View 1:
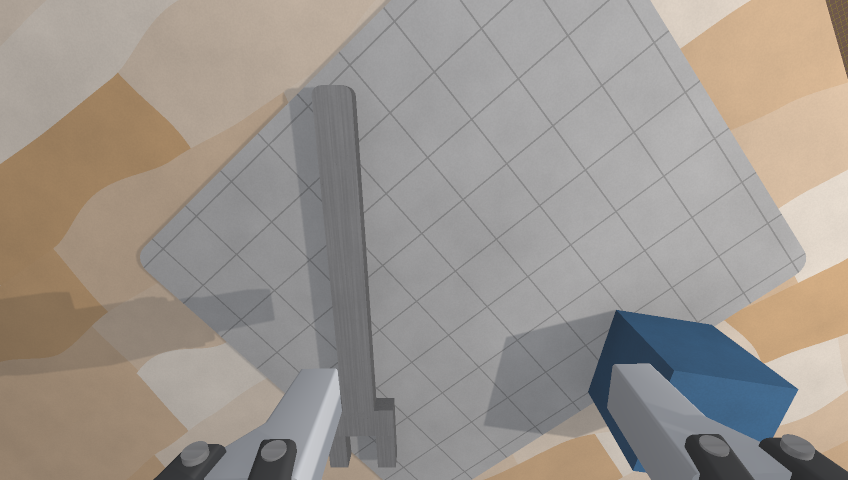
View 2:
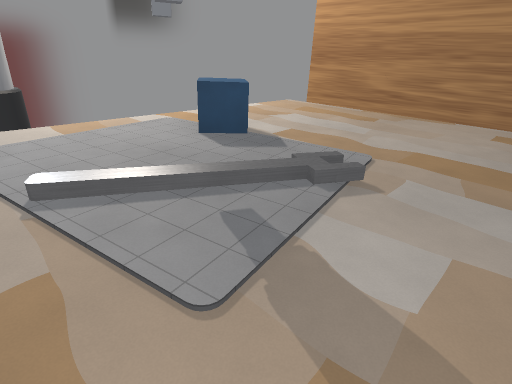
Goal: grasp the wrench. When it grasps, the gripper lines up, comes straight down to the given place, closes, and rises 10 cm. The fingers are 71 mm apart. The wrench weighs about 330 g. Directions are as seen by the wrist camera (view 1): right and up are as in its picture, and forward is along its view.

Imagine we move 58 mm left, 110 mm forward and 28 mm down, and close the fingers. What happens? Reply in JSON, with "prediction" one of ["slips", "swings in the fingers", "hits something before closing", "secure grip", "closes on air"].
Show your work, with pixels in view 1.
Open fingertips: (275, 365) and (405, 363)
Their height above the table: 6 mm
Way in: clear.
The fingers overlap it by 4 mm from their tips.
Width at the pads: 17 mm
Once gripped, the pads press on it head-on.
Weight: about 330 g
Center of mass: (352, 318), 27 mm horizontally from the middle of where it's gripped
The pads can hold that.
Answer: {"prediction": "secure grip"}
